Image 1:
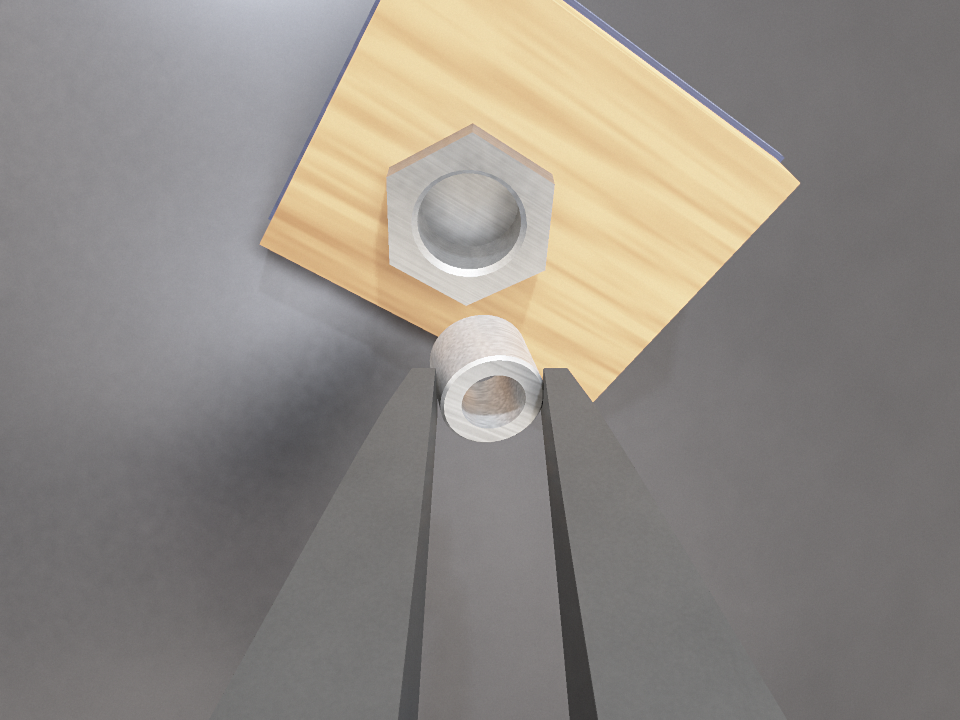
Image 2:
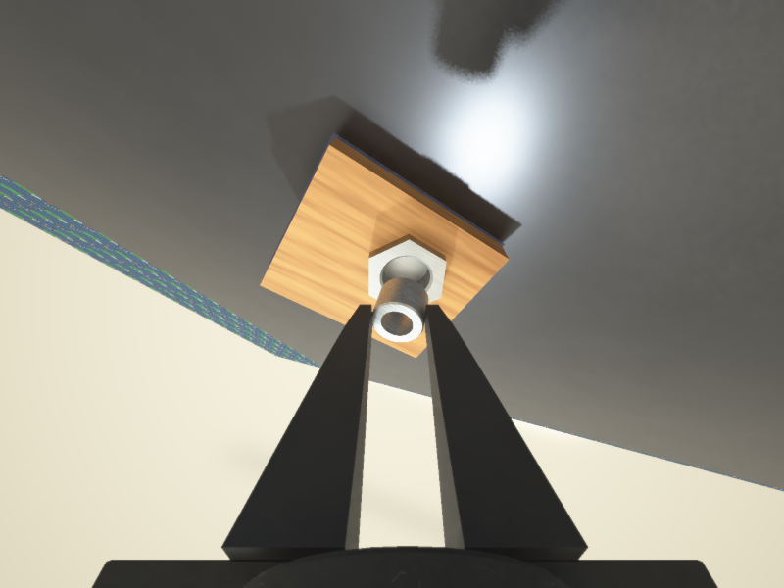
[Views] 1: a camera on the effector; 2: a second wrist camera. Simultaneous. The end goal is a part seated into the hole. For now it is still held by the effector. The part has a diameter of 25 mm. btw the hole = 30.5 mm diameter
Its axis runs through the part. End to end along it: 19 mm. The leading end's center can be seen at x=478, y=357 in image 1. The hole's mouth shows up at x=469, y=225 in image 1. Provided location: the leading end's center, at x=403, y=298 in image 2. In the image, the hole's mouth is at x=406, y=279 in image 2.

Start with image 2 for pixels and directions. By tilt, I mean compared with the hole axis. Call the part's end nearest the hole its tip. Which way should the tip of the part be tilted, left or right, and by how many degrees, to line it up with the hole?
Left, 11 degrees
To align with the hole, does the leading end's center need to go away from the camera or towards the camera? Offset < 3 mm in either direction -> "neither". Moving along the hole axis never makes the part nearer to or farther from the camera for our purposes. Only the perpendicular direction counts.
away
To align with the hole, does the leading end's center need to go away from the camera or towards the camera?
away
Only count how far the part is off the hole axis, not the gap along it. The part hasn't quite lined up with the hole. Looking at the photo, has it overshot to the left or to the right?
It has overshot to the left.
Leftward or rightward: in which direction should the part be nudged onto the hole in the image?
Rightward
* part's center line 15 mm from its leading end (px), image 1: x=490, y=391
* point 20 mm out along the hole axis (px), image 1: x=468, y=257
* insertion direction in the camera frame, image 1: [0.00, -0.59, 0.81]
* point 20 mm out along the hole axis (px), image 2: x=407, y=297
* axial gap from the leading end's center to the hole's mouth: 43.3 mm
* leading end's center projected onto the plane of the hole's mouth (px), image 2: x=402, y=256
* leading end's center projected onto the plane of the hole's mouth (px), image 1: x=478, y=274
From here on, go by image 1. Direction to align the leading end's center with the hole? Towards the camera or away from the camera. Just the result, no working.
towards
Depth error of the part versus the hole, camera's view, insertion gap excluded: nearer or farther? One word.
farther
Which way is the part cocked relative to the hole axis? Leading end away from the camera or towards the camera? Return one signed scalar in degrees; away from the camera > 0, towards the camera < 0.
3
